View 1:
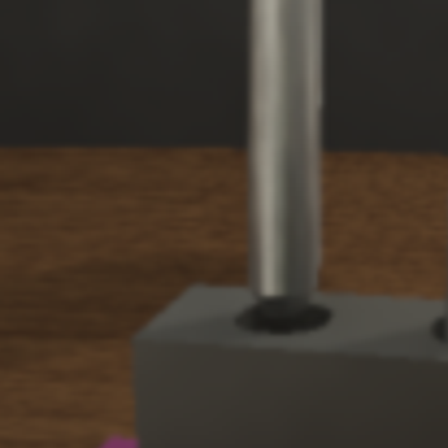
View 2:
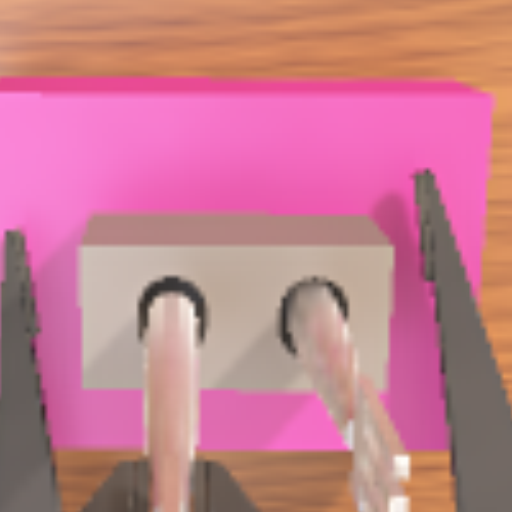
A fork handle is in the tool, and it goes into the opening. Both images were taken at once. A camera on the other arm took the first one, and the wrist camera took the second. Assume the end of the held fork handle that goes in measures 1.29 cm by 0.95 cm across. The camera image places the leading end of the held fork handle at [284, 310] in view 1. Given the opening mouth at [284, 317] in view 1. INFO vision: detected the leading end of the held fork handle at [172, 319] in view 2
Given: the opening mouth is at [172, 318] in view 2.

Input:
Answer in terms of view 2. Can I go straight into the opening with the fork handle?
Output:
Yes. It's lined up and straight, so push it straight in.
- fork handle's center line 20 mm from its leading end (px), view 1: [284, 177]
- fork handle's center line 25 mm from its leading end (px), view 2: [171, 351]
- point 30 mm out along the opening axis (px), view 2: [171, 357]
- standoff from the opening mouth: 1.0 mm
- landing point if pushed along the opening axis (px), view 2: [172, 318]
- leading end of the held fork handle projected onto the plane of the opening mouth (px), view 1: [284, 317]
